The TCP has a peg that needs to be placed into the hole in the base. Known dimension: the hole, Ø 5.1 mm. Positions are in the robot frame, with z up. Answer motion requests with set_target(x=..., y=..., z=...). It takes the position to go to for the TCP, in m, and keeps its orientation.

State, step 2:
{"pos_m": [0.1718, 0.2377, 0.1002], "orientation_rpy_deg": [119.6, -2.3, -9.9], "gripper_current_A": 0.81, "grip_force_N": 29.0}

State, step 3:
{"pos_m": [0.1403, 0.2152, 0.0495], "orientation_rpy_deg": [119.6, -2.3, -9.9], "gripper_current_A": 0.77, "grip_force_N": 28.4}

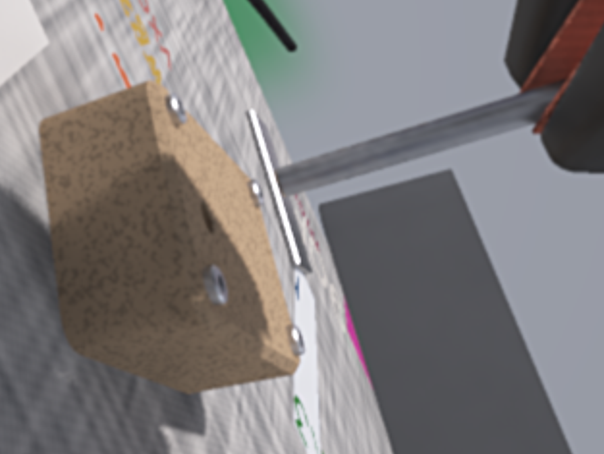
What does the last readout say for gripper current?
0.77 A
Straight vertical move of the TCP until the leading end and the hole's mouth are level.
set_target(x=0.1403, y=0.2152, z=0.0382)
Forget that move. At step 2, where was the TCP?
[0.1718, 0.2377, 0.1002]
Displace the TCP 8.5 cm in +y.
set_target(x=0.1403, y=0.3002, z=0.0495)
